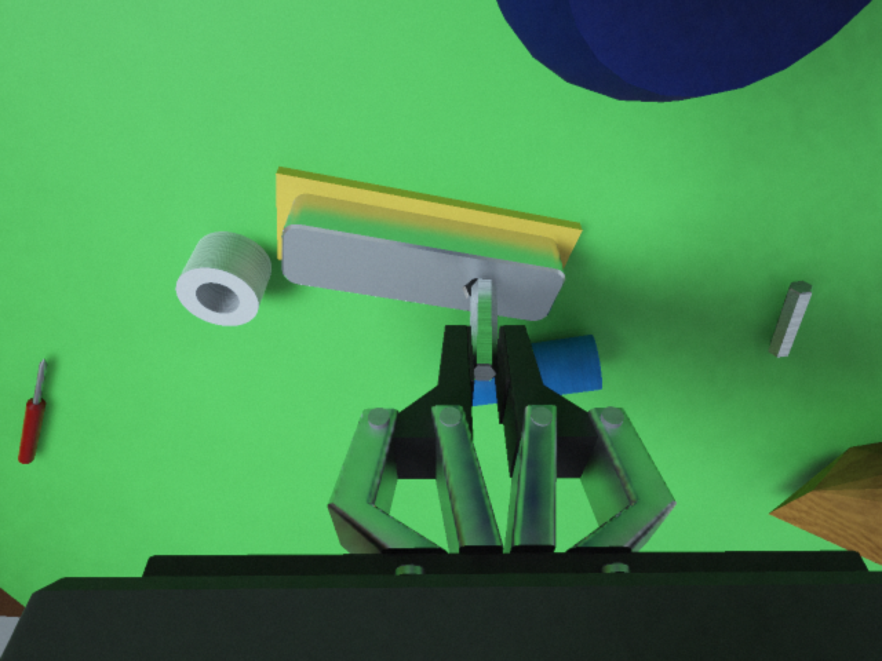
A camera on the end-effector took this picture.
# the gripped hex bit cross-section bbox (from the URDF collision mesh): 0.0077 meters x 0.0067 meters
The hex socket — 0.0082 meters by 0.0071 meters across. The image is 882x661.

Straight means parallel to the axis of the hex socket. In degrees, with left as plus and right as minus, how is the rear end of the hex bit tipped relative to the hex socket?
+3°
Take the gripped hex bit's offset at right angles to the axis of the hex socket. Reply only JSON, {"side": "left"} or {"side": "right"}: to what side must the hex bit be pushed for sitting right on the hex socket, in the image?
{"side": "left"}
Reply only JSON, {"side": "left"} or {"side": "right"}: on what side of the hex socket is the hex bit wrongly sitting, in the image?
{"side": "right"}
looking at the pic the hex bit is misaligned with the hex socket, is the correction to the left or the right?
to the left
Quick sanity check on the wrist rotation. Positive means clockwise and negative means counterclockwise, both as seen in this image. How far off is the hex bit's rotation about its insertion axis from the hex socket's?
-11°
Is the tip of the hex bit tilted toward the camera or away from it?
away
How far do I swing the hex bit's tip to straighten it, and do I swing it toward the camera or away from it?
2°, toward the camera
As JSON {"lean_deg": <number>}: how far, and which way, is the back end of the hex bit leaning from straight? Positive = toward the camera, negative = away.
{"lean_deg": 2}
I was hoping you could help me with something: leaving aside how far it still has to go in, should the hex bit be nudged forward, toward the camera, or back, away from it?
back
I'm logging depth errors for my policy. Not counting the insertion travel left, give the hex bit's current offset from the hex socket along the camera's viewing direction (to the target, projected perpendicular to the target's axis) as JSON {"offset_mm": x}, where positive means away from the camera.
{"offset_mm": -1}
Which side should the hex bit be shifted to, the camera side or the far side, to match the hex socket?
The far side, 1 mm.
